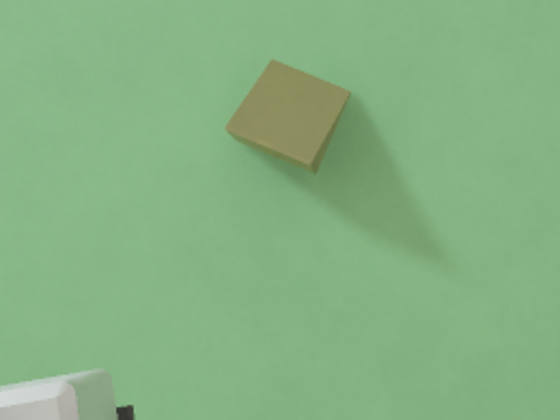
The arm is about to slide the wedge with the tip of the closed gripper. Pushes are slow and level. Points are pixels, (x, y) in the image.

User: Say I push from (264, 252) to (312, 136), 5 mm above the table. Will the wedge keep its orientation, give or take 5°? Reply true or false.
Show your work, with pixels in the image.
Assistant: In the image, it goes mostly up.
The center of mass is at (286, 124).
The push's line passes right of the center of mass.
Pushing up, right of the center of mass, turns it counterclockwise.
Answer: false
